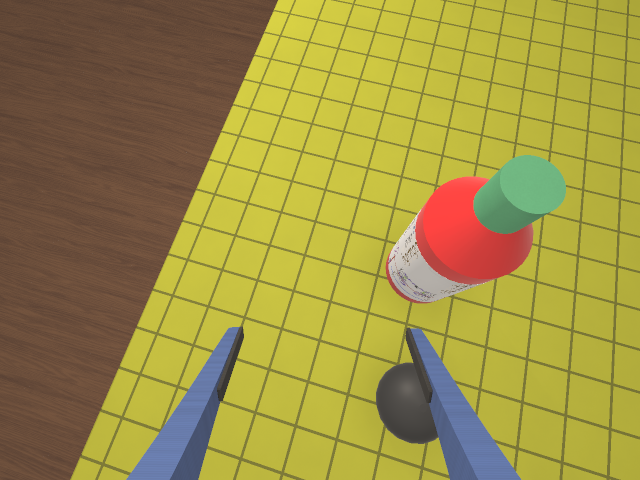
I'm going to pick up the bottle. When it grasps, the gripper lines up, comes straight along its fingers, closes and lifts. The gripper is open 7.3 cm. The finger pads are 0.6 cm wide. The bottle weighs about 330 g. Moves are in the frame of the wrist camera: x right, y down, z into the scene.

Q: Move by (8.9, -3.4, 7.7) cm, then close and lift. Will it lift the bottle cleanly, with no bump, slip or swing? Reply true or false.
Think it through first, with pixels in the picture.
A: Open fingertips: (400, 250) and (508, 251)
Their height above the table: 9.3 cm
Way in: clear.
The fingers overlap it by 4.2 cm from their tips.
Width at the pads: 6.2 cm
Once gripped, the pads press on it about 10° from head-on.
Weight: about 330 g
Center of mass: (446, 249)
The pads can hold that.
Answer: true

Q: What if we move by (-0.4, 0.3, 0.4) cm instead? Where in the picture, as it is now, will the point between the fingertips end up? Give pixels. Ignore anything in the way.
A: (315, 335)

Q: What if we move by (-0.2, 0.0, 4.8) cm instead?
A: (319, 310)

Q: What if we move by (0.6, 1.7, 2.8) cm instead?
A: (335, 350)

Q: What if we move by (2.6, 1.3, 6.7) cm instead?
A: (362, 324)
